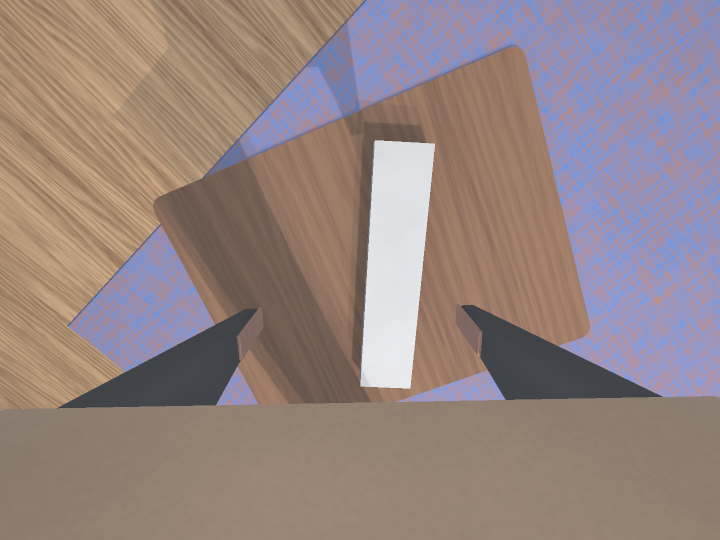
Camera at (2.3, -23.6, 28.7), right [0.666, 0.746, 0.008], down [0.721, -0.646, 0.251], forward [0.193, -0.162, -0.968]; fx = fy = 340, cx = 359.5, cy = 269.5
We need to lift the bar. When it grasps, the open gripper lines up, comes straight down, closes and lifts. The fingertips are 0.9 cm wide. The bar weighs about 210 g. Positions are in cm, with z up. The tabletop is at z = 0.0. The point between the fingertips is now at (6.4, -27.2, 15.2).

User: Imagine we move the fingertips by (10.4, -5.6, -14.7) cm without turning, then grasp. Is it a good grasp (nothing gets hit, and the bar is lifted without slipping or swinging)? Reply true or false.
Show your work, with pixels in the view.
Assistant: Open fingertips: (344, 372) and (432, 370)
Their height above the table: 0.5 cm
Way in: clear.
The fingers overlap it by 2.1 cm from their tips.
Width at the pads: 4.3 cm
Once gripped, the pads press on it head-on.
Weight: about 210 g
Center of mass: (392, 271), 9.9 cm horizontally from the middle of where it's gripped
The pads can hold that.
Answer: true

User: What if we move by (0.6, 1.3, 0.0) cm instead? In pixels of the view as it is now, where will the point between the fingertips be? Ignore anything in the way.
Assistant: (391, 305)

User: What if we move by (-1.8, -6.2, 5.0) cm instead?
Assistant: (167, 465)

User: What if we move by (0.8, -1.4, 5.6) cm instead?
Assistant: (341, 443)

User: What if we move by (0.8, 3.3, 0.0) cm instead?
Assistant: (430, 279)

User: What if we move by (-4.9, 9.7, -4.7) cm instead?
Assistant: (440, 82)

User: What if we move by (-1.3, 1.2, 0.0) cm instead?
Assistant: (360, 276)

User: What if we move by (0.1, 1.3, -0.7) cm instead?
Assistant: (382, 293)

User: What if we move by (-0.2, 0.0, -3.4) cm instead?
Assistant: (355, 287)
